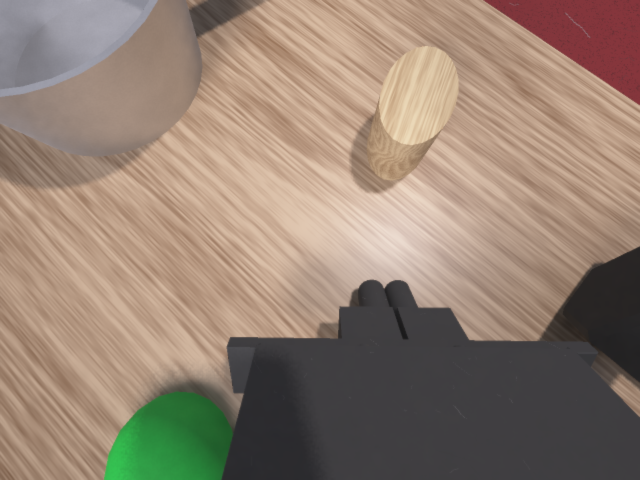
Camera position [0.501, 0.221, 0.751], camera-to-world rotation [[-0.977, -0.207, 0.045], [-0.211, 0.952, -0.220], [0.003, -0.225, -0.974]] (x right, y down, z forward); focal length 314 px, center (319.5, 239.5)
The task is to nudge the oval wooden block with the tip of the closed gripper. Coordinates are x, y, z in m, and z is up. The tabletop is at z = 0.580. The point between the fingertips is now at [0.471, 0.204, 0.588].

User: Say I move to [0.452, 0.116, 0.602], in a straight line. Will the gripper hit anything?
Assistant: Yes.

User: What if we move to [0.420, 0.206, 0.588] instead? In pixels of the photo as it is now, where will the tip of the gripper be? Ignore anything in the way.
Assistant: [483, 318]

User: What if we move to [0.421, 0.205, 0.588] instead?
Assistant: [480, 315]
